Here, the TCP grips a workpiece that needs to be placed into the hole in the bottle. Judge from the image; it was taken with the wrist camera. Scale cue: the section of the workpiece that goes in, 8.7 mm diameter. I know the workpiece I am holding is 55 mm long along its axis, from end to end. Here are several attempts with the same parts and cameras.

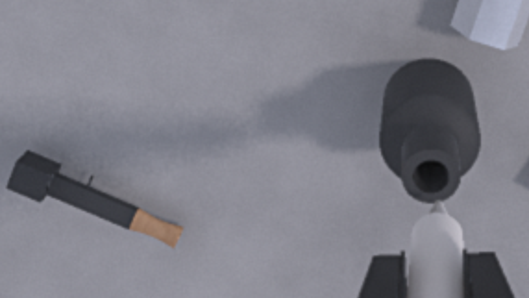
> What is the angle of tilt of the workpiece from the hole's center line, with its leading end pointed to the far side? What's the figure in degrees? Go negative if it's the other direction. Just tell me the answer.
1
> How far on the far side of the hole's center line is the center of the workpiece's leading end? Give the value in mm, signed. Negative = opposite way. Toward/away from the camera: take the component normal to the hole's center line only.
5
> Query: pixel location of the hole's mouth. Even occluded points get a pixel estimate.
(431, 176)
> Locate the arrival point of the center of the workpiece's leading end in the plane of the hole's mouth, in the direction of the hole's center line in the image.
(437, 192)
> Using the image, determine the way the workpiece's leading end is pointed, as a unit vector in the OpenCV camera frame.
[0.05, -0.31, 0.95]

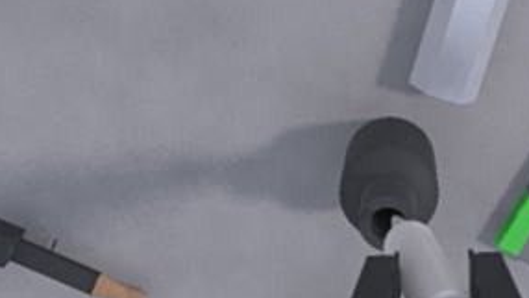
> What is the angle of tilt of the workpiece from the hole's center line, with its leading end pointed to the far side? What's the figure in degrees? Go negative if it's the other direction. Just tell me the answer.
1
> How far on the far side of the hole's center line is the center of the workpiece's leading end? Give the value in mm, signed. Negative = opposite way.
-4
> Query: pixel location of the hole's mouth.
(387, 224)
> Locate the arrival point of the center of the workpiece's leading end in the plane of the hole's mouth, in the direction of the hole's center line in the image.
(395, 209)
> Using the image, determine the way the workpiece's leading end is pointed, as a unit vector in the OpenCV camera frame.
[-0.20, -0.19, 0.96]

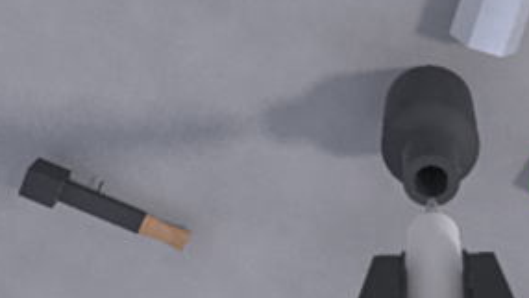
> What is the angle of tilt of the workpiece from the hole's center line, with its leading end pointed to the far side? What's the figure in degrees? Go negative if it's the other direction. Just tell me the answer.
0
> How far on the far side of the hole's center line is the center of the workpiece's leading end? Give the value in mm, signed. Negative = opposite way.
0
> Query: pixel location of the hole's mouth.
(431, 181)
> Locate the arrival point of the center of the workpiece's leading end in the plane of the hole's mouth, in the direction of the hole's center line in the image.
(431, 181)
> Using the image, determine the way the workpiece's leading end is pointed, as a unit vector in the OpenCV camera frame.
[0.01, -0.31, 0.95]
